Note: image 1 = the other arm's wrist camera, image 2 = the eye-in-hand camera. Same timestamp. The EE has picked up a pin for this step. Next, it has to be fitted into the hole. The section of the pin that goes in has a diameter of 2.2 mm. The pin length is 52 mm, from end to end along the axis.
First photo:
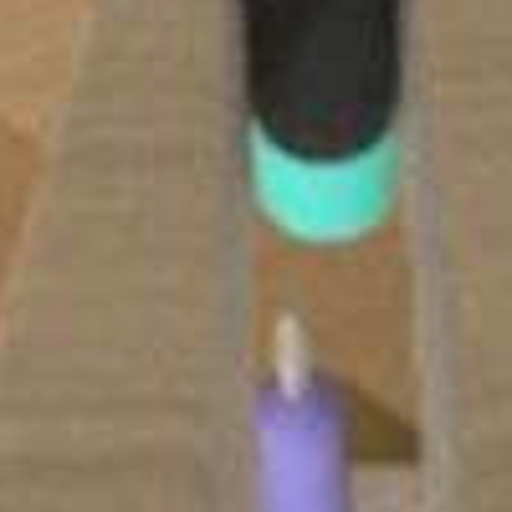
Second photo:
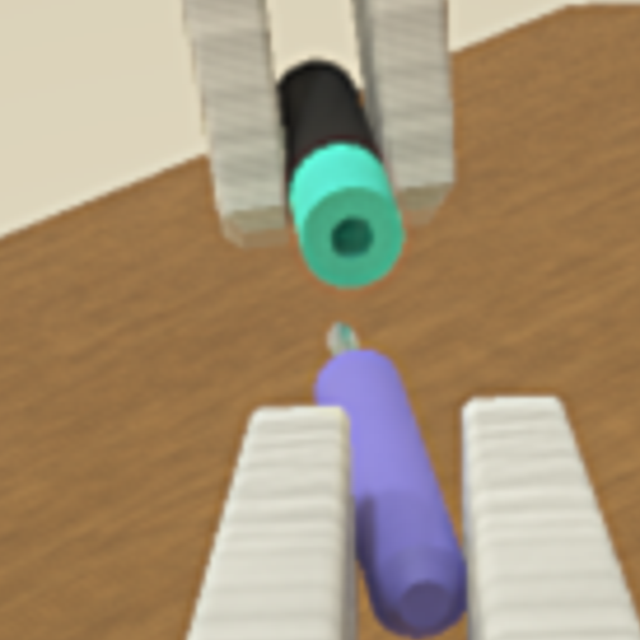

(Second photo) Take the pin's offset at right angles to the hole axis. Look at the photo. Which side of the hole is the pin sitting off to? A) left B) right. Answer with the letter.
A

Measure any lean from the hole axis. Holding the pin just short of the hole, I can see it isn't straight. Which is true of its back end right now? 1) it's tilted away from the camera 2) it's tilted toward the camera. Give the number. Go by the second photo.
2

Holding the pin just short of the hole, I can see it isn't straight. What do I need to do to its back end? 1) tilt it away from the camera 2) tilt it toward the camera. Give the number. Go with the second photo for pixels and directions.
1

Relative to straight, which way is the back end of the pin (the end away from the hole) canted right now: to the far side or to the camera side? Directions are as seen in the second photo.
Camera side

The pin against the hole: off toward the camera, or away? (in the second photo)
toward the camera

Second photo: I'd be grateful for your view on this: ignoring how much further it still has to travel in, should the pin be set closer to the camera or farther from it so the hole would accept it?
farther
